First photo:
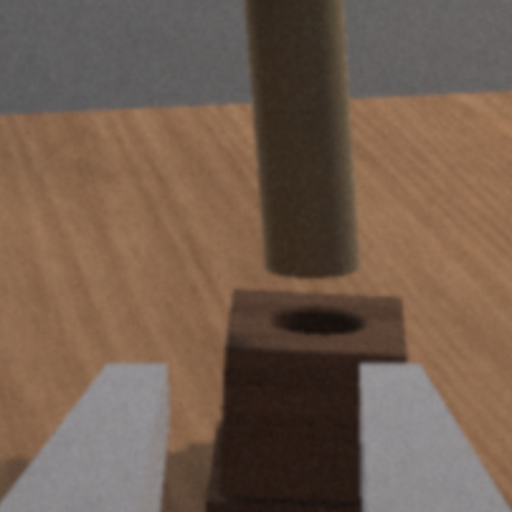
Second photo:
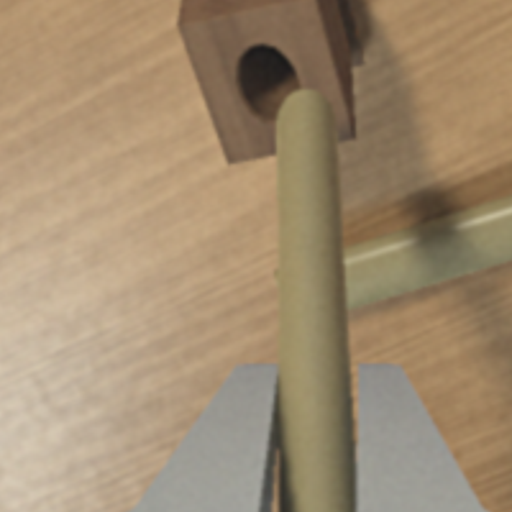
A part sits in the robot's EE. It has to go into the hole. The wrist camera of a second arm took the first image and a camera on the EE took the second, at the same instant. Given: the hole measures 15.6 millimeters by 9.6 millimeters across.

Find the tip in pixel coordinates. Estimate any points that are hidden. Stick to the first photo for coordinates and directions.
(312, 266)
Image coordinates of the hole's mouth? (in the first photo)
(317, 320)
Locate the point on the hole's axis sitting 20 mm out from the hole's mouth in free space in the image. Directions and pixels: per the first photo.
(323, 205)
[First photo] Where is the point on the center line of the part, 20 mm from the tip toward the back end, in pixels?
(303, 146)
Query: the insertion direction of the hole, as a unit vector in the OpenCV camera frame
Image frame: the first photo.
[-0.05, 0.96, 0.28]
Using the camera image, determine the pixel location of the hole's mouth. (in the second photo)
(270, 85)
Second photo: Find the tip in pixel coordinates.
(306, 126)
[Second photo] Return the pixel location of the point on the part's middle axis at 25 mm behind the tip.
(310, 244)
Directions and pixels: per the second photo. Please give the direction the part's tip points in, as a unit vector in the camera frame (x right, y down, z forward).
[-0.05, -0.69, 0.73]
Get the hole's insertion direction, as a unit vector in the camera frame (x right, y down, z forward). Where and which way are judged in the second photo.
[-0.04, -0.60, 0.80]
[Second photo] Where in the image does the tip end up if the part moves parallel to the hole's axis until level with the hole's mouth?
(306, 84)
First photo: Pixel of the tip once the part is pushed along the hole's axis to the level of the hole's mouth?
(308, 336)
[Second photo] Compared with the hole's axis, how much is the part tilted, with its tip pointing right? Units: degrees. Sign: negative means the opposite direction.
-1
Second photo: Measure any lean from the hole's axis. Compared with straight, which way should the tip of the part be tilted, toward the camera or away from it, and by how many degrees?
Away from the camera, 6°
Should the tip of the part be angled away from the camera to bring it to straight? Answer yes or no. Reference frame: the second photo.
yes
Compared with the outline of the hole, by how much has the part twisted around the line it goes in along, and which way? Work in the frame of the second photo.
Clockwise, 13°.
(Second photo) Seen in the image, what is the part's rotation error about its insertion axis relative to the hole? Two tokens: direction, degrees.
clockwise 13
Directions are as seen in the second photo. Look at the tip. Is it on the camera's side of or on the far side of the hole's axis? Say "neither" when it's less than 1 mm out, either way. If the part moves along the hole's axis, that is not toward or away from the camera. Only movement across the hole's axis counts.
neither
